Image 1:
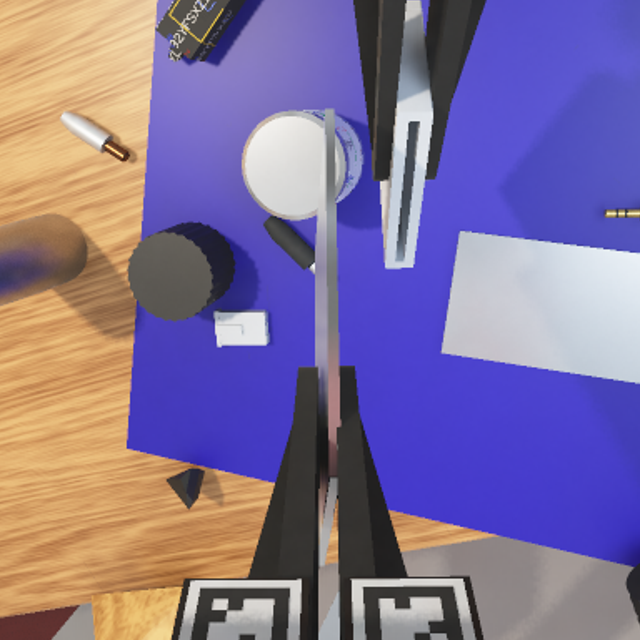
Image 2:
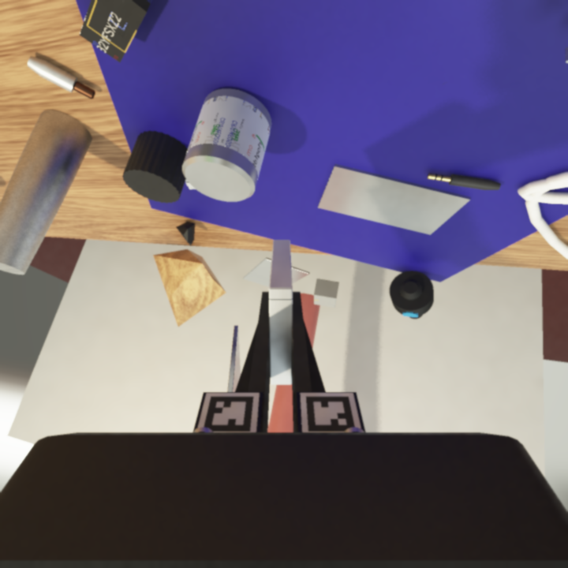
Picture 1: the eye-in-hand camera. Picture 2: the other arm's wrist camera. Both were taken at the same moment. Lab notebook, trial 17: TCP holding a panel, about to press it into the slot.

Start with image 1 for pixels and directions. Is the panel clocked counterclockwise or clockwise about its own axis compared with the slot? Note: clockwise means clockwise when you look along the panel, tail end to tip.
Clockwise
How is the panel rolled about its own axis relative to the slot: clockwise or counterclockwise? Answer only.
Clockwise
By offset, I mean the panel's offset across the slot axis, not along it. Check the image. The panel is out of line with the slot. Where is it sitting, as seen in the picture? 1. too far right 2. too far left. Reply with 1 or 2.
2
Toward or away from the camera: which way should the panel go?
Away from the camera
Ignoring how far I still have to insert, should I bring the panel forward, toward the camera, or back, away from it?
I should bring it back.
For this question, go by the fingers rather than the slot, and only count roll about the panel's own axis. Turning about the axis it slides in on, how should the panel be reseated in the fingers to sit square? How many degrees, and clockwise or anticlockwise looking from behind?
4.0 degrees anticlockwise
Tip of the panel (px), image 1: [323, 188]
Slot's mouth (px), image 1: [406, 199]
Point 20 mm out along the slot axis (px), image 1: [410, 258]
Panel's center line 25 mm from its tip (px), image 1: [324, 264]
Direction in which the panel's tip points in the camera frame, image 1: [0.00, -0.86, 0.51]
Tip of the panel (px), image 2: [233, 354]
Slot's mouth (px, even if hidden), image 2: [281, 343]
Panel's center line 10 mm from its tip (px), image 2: [234, 371]
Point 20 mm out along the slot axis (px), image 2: [281, 378]
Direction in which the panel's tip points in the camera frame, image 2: [0.00, -0.92, -0.39]
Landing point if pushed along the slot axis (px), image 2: [233, 351]
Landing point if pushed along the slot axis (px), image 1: [323, 184]
